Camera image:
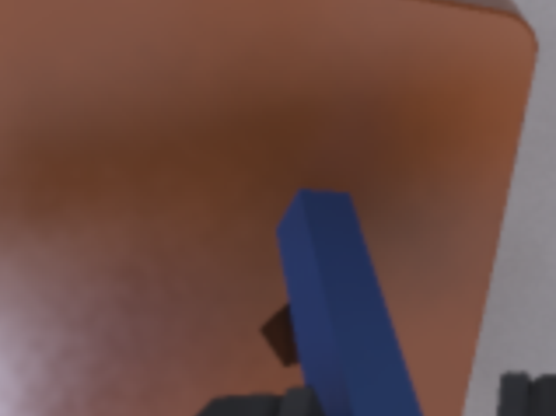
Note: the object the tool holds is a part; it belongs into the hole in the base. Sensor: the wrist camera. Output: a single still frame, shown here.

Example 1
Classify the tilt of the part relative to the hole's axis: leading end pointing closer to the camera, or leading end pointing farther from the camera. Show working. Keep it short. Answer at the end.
Leading end at (318, 220)
30 mm back along its center line: (363, 390)
If it were straight, that would be at (311, 375)
The difference has a component of 19.2 px farther from the camera
At about 11.77 px/mm, that's 19.2 / 11.77 = 1.6 mm
Its back end leans asin(1.6 / 30) = 3° that way, so its leading end points closer to the camera
Final answer: closer
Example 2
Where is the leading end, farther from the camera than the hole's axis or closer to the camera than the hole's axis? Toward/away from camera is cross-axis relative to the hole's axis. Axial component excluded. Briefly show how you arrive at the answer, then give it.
Leading end at (318, 220), hole at (303, 332)
Gap along the axis ≈ 1.6 mm
Pushed straight in, it lands at (319, 214)
Its miss has a component of 117.9 px closer to the camera
Scale that way ≈ 9.0 px/mm
Offset = 117.9 / 9.0 = 13.1 mm
Final answer: closer
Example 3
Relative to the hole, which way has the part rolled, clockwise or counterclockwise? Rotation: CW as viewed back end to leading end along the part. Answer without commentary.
counterclockwise
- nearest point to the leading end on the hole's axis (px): (303, 339)
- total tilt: 8°
